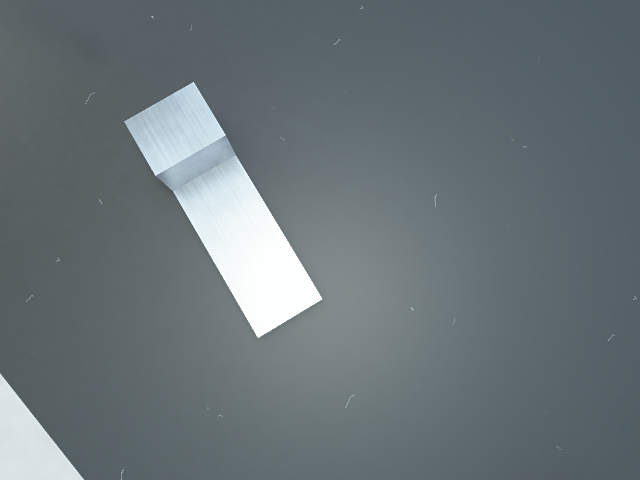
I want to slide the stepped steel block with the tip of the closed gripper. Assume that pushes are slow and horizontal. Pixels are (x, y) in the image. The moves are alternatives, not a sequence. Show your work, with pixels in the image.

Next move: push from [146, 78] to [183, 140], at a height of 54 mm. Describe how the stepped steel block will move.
Center of mass: [211, 185]
Looking along the push, its line passes 1 mm left of the center of mass.
That leaves almost no lever to turn it.
Answer: It slides along with almost no turn.

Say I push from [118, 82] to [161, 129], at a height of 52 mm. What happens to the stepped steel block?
Center of mass: [211, 185]
The line of the push goes through the center of mass.
That leaves almost no lever to turn it.
Answer: It slides along with almost no turn.

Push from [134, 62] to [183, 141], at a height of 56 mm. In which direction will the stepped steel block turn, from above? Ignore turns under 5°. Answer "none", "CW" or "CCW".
Center of mass: [211, 185]
Looking along the push, its line passes 1 mm left of the center of mass.
That leaves almost no lever to turn it.
Answer: none

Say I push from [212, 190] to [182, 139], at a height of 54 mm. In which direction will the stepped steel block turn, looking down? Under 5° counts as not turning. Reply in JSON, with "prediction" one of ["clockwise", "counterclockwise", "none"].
Center of mass: [211, 185]
The line of the push goes through the center of mass.
That leaves almost no lever to turn it.
Answer: {"prediction": "none"}

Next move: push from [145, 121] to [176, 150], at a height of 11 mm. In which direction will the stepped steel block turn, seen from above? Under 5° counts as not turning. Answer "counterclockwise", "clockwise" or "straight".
Center of mass: [211, 185]
Looking along the push, its line passes 1 mm left of the center of mass.
That leaves almost no lever to turn it.
Answer: straight
